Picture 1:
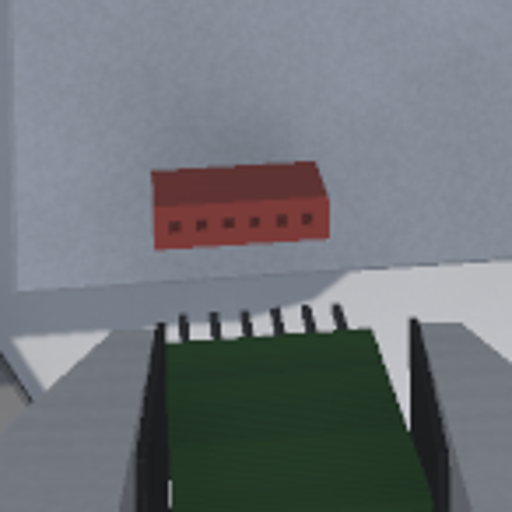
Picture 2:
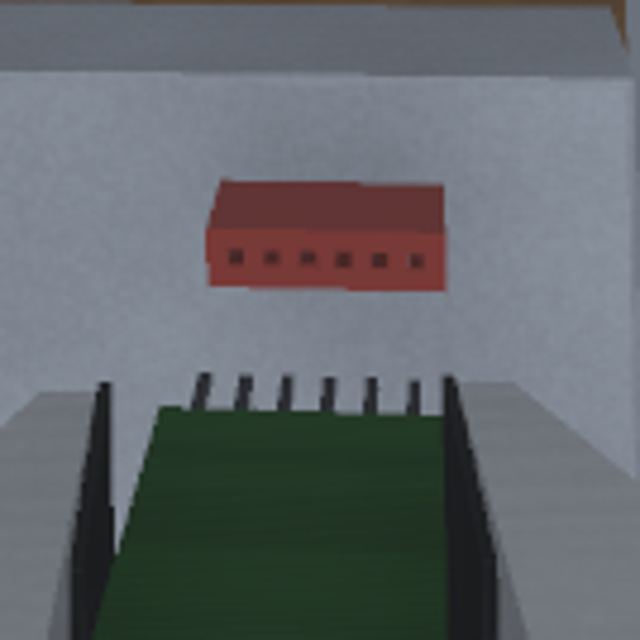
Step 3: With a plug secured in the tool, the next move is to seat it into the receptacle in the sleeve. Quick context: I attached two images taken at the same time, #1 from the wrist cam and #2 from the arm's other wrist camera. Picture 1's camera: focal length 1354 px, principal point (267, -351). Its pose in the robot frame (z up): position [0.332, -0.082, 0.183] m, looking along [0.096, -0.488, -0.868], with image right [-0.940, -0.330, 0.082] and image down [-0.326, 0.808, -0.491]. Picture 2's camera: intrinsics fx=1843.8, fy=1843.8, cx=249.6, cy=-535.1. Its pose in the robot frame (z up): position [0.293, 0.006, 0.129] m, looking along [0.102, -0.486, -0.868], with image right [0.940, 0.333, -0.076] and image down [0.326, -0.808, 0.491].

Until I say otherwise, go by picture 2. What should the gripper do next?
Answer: It's lined up and straight, so slide it straight in.
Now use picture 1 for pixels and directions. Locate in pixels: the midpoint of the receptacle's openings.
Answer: (242, 223)
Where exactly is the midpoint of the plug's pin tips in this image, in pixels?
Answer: (259, 313)
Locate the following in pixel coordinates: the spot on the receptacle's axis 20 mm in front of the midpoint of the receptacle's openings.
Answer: (263, 329)
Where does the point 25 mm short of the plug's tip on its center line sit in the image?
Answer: (298, 505)
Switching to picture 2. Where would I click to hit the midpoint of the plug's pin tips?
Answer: (309, 381)
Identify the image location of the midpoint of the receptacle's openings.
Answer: (325, 260)
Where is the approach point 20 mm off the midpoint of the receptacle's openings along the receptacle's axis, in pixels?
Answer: (306, 402)
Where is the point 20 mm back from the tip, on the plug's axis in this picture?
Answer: (282, 577)
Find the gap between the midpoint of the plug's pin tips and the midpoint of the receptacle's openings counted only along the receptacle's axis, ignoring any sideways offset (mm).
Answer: 17 mm
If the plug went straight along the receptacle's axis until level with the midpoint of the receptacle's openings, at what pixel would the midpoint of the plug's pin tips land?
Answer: (325, 260)
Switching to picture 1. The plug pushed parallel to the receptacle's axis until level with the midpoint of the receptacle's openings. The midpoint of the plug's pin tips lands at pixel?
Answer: (241, 223)
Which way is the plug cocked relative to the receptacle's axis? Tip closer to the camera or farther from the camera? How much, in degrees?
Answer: 0.0°
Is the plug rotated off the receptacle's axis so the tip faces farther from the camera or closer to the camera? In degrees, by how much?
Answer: 0.0°
